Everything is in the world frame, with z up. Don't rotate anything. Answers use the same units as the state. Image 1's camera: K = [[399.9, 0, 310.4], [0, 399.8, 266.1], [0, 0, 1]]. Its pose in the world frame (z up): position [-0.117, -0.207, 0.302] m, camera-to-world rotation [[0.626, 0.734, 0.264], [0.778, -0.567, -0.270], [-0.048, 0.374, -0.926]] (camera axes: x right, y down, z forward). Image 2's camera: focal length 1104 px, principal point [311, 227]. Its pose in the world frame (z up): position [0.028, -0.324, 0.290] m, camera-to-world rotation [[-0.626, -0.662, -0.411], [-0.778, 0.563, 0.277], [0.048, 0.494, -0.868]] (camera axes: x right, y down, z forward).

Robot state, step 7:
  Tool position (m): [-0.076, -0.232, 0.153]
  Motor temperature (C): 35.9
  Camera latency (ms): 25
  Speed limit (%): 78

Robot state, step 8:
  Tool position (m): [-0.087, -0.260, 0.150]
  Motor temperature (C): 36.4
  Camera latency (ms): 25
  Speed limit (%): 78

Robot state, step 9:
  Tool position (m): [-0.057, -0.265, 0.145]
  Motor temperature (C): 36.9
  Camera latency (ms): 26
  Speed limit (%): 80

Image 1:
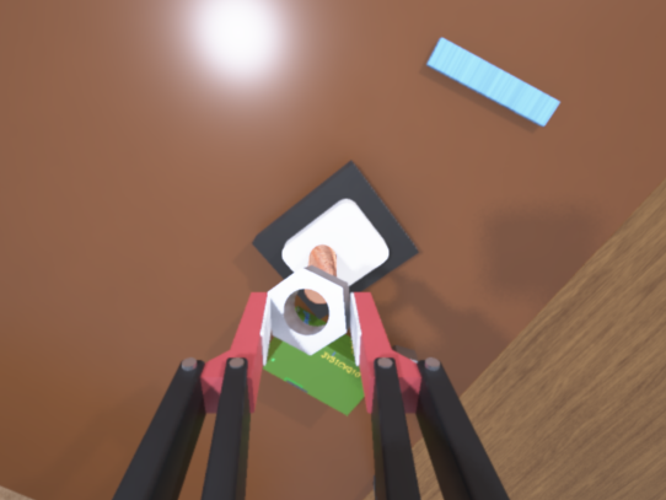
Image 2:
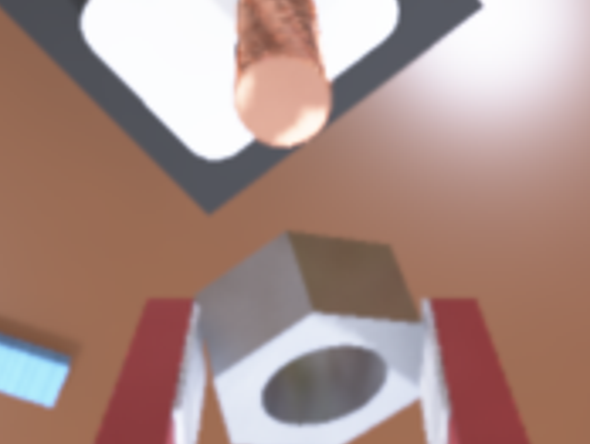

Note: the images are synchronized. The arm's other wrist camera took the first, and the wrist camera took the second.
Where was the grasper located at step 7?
[-0.076, -0.232, 0.153]

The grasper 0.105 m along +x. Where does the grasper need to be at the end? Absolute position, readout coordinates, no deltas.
[0.048, -0.265, 0.145]
